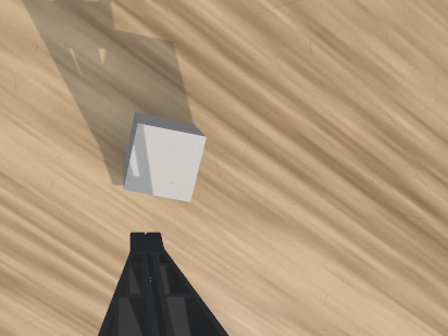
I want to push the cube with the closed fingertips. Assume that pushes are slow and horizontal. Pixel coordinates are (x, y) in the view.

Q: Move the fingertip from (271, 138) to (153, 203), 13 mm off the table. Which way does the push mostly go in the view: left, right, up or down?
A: left

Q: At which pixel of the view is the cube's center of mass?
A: (161, 154)

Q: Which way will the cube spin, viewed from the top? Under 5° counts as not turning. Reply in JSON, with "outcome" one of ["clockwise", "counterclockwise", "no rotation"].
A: {"outcome": "clockwise"}
